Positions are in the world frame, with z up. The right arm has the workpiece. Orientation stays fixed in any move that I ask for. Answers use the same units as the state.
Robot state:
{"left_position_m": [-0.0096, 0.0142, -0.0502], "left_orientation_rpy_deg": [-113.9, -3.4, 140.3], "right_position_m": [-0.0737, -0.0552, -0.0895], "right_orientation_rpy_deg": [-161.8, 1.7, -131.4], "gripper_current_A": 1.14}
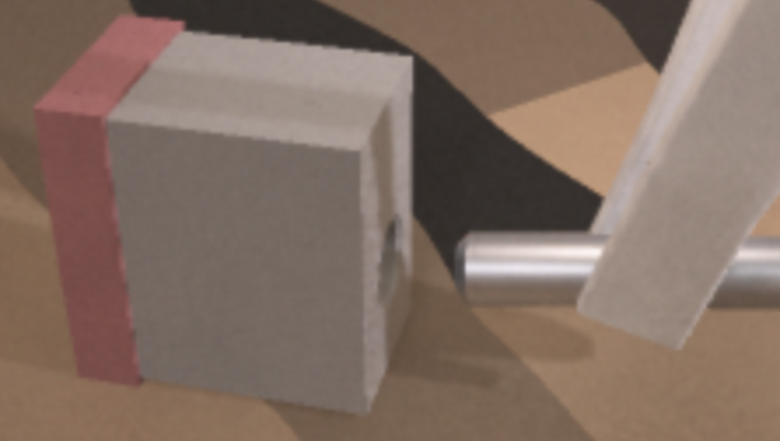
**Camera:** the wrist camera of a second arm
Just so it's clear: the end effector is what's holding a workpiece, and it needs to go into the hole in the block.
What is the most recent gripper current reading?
1.14 A
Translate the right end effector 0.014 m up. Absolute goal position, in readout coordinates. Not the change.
[-0.0737, -0.0552, -0.0755]
